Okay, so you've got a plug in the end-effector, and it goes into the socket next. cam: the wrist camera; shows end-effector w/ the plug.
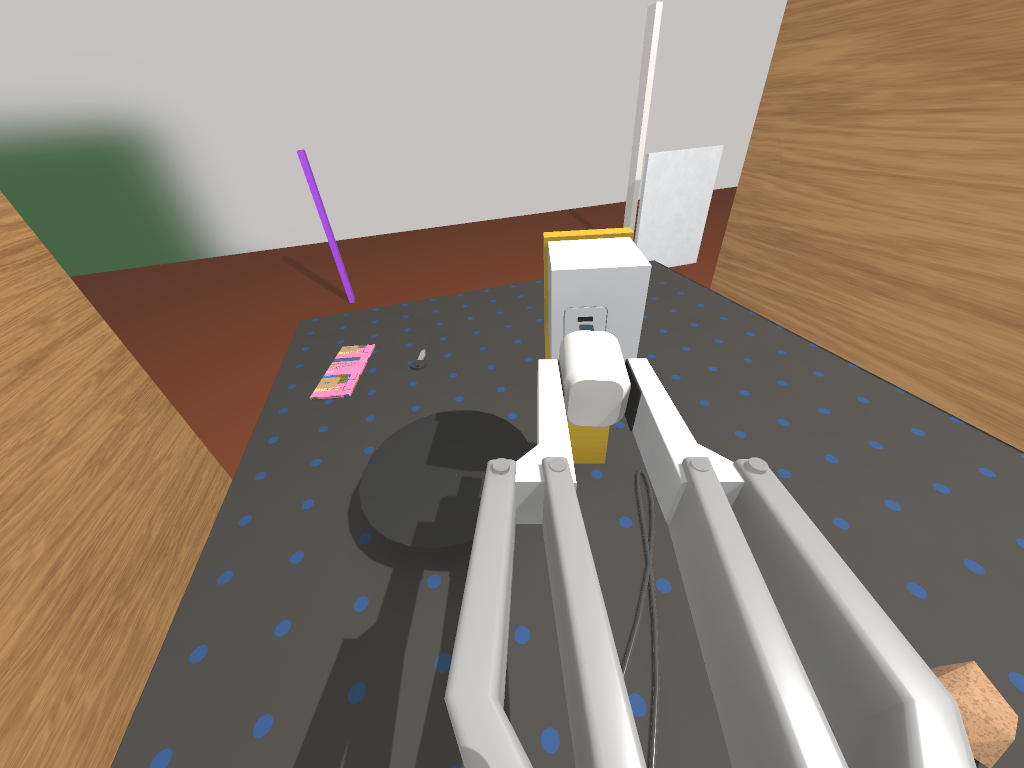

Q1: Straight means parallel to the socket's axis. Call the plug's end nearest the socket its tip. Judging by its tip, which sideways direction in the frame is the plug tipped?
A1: Right
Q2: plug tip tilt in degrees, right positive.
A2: 2
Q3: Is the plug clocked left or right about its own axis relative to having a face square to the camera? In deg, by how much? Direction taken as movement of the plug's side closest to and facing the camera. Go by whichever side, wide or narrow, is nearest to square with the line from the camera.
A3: 13° right
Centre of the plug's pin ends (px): (584, 337)
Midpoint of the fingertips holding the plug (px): (589, 378)
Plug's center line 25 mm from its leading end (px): (588, 366)
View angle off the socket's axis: 30°
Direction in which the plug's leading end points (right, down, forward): [0.08, -0.60, 0.80]
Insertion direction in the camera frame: [0.04, -0.60, 0.80]
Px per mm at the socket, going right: 2.1
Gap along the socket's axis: 7 mm
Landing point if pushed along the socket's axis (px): (582, 330)
